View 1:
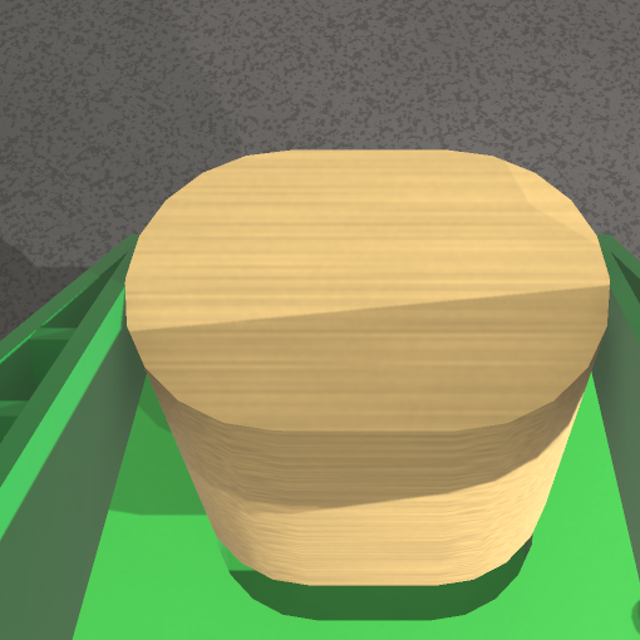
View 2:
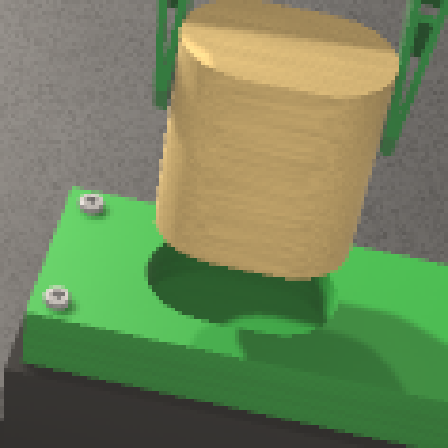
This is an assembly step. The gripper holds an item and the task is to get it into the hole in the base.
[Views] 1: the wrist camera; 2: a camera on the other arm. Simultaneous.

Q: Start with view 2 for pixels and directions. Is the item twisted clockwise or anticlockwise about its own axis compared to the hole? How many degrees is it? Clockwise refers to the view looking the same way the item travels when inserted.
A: 0 deg
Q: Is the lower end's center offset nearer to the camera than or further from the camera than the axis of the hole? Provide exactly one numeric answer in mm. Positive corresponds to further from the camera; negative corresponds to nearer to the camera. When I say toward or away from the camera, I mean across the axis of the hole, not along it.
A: 0.1
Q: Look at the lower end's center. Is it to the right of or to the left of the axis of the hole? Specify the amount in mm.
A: 0.1 mm left
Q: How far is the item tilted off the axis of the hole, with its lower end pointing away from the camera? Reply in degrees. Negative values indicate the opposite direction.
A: 0
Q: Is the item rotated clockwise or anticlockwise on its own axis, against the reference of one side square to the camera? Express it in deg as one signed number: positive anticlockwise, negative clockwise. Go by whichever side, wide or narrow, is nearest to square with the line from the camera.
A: -1
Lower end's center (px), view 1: (374, 468)
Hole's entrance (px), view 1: (374, 510)
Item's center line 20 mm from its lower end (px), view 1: (371, 399)
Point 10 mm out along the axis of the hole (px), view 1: (373, 483)
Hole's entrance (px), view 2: (242, 283)
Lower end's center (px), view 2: (253, 227)
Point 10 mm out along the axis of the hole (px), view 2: (249, 248)
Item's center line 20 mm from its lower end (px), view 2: (268, 151)
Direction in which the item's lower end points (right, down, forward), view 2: [-0.11, 0.70, 0.70]
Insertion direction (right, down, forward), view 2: [-0.11, 0.70, 0.70]
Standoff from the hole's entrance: 15.6 mm
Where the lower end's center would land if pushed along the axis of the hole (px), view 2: (241, 282)
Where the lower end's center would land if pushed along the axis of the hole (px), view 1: (375, 511)
